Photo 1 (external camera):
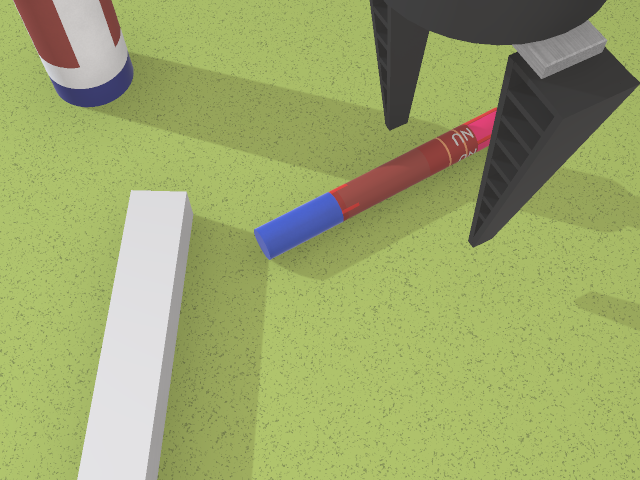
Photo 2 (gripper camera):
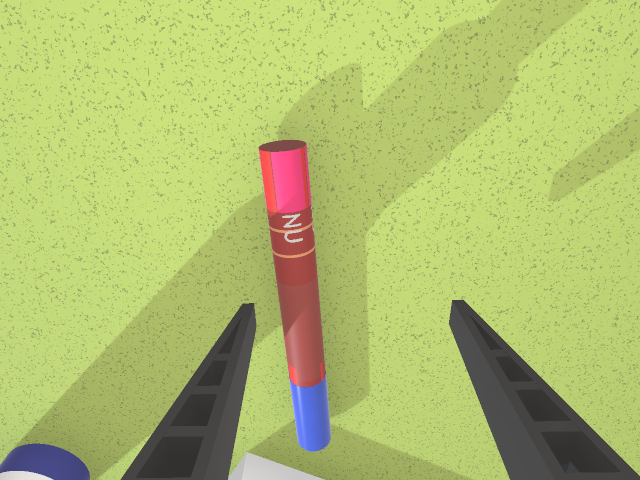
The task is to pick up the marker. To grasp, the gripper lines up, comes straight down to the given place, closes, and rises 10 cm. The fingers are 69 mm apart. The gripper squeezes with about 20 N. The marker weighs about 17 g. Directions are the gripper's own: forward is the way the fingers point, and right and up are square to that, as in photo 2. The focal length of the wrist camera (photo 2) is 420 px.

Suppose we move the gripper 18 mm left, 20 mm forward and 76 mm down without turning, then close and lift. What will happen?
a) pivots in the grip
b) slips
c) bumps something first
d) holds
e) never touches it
d
